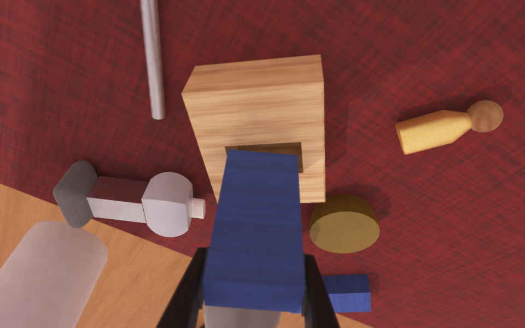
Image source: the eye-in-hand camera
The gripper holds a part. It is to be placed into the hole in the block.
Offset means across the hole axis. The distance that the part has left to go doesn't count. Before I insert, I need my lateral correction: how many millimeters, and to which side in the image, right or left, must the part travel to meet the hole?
1 mm, right
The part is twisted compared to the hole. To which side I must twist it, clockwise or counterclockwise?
Counterclockwise
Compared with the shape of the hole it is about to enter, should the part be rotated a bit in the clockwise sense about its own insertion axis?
No
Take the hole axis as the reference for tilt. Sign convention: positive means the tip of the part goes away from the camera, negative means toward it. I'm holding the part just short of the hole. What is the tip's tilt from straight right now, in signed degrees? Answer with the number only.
2
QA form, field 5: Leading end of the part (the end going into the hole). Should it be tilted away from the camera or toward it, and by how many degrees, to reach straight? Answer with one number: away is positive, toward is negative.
-2°
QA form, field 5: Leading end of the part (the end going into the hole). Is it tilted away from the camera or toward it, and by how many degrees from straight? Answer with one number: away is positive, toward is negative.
2°
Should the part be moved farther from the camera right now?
No
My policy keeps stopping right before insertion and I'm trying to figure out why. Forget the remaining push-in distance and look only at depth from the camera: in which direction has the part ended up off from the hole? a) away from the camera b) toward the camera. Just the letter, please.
a
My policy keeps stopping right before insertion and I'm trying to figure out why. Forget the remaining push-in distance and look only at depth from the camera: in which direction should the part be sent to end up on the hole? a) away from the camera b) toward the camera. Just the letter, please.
b
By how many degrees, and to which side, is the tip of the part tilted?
2° to the left
